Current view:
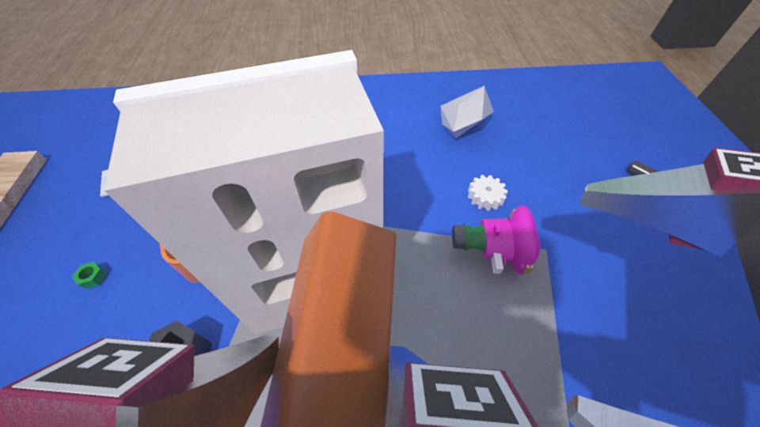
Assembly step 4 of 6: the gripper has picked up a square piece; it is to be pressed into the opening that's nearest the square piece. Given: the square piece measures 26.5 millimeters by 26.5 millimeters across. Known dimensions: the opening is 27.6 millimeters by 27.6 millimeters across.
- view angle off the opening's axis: 50 deg
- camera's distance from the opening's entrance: 13.8 cm
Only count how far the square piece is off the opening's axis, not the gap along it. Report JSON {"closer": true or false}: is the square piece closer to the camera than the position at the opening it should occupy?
{"closer": true}
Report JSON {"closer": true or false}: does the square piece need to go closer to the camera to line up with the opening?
{"closer": false}
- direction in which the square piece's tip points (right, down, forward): [0.08, -0.82, 0.57]
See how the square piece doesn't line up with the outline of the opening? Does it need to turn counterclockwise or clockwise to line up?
counterclockwise
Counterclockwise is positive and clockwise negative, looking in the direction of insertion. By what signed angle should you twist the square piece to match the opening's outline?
+27°
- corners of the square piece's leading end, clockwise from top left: (325, 208), (400, 233), (367, 262), (301, 243)
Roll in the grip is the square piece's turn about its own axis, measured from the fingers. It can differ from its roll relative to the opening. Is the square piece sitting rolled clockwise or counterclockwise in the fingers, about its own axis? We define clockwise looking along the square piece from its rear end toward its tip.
clockwise
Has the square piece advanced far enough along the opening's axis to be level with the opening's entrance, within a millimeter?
no
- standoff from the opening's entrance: 2.7 cm
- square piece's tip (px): (348, 238)
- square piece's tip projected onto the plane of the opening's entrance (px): (331, 182)
